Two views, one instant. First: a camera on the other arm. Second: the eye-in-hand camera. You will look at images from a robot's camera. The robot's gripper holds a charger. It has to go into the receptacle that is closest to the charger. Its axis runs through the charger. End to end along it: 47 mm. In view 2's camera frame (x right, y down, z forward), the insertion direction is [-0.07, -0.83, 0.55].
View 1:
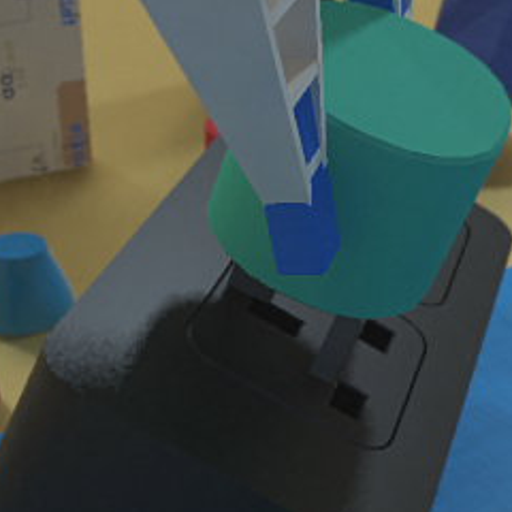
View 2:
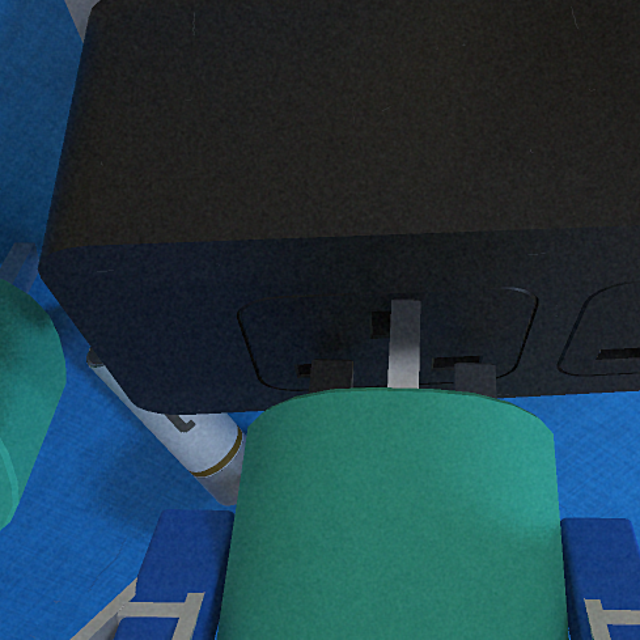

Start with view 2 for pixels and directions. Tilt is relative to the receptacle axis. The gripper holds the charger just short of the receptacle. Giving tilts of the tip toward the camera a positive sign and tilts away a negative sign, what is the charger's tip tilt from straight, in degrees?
-5°
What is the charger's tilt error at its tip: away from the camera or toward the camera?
The tip is off by 5° away from the camera.
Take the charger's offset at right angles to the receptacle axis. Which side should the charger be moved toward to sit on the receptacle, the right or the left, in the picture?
left
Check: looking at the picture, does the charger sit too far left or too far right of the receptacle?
Too far right
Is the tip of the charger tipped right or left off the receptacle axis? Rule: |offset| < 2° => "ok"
Right
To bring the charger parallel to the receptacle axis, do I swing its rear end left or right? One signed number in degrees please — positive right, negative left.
4
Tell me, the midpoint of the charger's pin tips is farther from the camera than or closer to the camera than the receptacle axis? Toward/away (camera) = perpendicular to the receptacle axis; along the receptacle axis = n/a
Closer
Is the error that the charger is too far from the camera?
No
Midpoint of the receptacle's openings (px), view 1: x=314, y=338
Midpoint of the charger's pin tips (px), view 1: x=291, y=309
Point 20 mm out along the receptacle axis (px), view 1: x=368, y=246
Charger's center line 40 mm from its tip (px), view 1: x=377, y=112
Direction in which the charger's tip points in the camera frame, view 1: [-0.34, 0.70, 0.63]
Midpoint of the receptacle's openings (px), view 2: x=389, y=344
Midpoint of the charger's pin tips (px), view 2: x=404, y=336
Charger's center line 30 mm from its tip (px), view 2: x=397, y=550
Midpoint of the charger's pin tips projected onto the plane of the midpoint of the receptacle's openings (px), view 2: x=404, y=328
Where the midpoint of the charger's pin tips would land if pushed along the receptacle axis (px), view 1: x=287, y=314
